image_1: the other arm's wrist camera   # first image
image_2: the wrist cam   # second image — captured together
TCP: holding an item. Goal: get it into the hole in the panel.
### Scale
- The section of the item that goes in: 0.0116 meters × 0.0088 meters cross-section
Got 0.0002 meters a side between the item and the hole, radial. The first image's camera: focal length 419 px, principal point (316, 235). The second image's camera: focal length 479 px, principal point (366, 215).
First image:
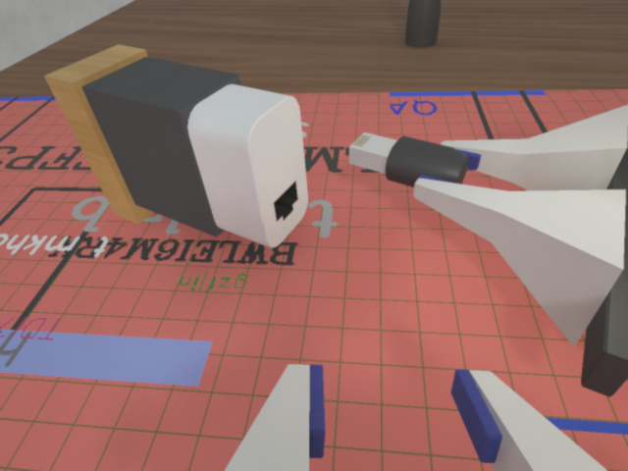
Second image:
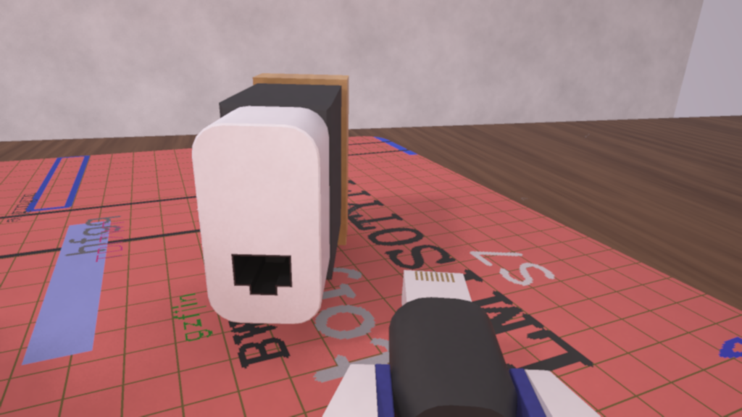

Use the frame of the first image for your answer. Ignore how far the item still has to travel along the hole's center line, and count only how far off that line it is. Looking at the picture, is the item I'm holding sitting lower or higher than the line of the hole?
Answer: higher

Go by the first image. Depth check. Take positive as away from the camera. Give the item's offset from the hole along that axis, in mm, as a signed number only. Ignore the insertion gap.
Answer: +27
